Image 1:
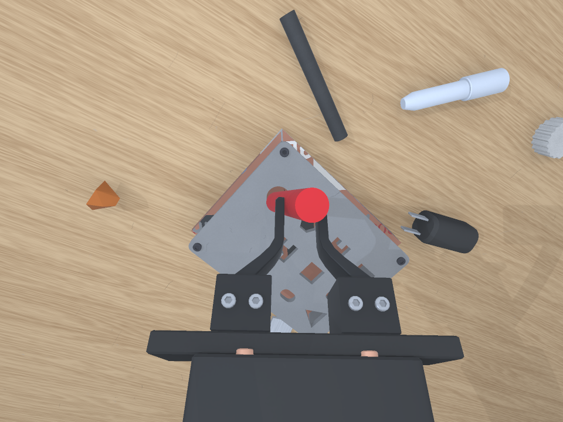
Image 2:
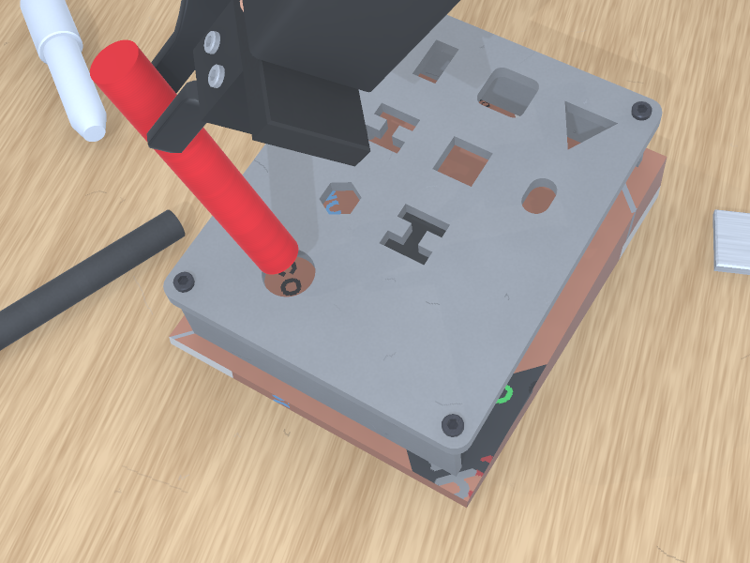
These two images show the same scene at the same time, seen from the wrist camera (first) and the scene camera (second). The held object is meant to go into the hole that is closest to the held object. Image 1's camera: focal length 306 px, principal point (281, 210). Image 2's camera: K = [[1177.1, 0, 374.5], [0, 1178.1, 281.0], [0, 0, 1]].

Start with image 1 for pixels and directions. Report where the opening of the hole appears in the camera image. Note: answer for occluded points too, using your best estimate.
(278, 197)
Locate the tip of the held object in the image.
(276, 202)
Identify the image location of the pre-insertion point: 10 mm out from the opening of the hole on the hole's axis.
(278, 202)
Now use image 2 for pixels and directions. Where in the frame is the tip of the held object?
(277, 254)
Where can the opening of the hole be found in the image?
(288, 272)
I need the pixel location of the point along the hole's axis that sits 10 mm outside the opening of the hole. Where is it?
(282, 254)
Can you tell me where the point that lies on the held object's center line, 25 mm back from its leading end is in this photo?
(231, 200)
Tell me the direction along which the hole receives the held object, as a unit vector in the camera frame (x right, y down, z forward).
[0.09, 0.46, 0.89]
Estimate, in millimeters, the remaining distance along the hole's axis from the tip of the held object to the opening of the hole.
12.6 mm
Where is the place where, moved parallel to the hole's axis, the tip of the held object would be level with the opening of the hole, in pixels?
(285, 277)
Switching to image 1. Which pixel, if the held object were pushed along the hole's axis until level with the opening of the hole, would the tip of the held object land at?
(276, 196)
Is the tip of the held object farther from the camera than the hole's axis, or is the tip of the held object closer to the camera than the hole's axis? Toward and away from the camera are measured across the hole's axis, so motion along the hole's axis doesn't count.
Closer
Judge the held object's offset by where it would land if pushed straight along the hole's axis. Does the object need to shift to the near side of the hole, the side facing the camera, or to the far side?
far
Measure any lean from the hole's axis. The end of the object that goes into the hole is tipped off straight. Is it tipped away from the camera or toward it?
away
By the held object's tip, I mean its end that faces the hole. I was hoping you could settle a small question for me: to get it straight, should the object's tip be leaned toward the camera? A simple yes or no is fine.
Yes
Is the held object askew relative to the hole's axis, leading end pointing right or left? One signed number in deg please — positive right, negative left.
-9.2
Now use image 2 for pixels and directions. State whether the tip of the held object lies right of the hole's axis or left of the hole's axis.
Left
